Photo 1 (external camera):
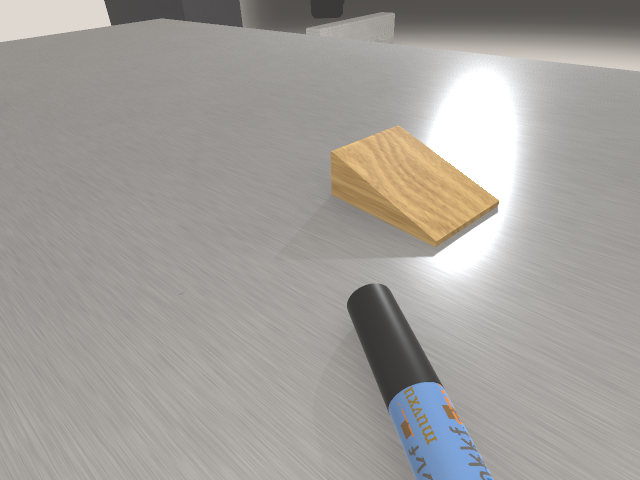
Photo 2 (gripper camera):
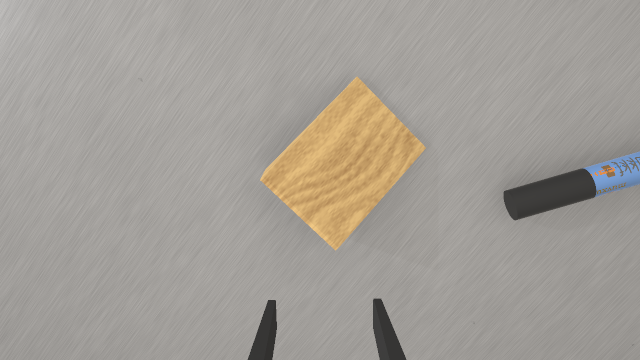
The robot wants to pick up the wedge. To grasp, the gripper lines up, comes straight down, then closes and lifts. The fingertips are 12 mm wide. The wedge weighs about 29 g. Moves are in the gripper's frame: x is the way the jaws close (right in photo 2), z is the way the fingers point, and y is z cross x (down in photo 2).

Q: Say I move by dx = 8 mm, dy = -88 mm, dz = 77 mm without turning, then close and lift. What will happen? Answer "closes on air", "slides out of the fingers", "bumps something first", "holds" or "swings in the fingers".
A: closes on air
